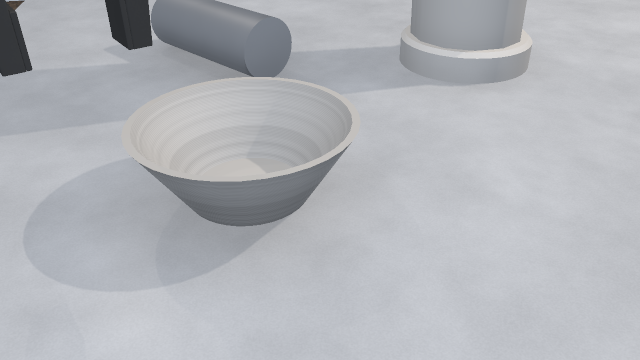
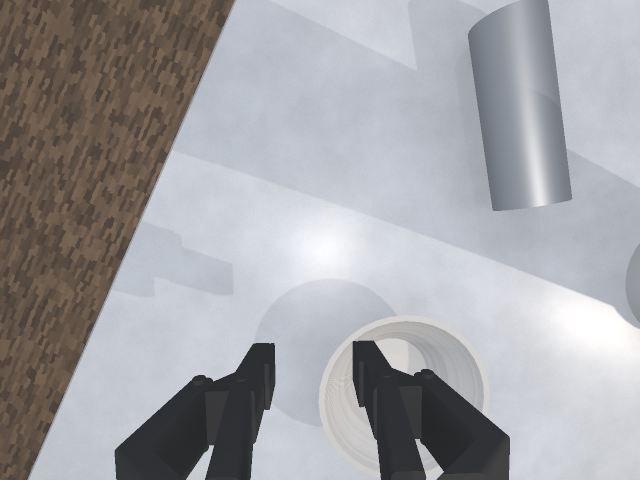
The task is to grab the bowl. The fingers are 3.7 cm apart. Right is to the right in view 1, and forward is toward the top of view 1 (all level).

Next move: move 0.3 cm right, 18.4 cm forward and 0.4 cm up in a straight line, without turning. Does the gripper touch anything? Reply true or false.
false
